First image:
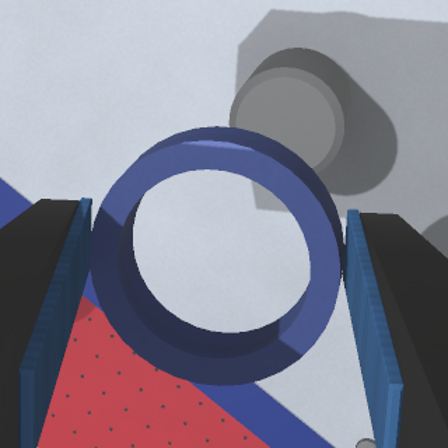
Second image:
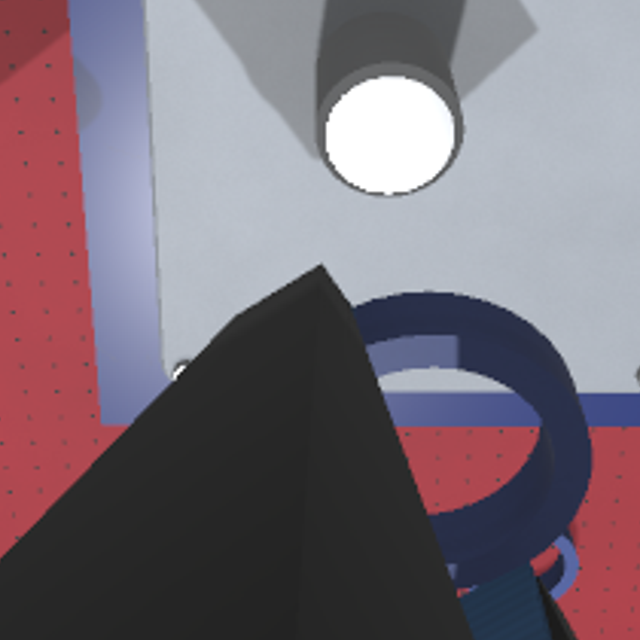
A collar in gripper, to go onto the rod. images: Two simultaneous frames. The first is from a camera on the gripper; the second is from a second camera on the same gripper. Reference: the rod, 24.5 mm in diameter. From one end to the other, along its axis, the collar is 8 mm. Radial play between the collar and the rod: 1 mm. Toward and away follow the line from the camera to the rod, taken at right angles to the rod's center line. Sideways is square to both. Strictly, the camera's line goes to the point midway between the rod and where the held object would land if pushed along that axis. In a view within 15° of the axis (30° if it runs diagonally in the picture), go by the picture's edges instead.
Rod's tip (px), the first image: [285, 126]
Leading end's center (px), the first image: [223, 244]
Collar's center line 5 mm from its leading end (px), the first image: [216, 257]
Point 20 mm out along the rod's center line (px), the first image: [271, 152]
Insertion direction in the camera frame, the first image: [0.16, -0.13, 0.98]
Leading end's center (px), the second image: [420, 422]
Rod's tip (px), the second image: [390, 136]
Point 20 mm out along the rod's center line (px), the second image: [398, 195]
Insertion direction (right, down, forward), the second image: [-0.02, -0.43, 0.90]
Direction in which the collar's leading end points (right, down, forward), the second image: [-0.02, -0.43, 0.90]
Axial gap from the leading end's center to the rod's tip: 71 mm
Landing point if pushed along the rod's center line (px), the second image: [385, 138]
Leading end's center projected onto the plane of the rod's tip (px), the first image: [285, 122]
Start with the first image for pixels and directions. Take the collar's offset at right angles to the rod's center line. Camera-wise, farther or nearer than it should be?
Nearer
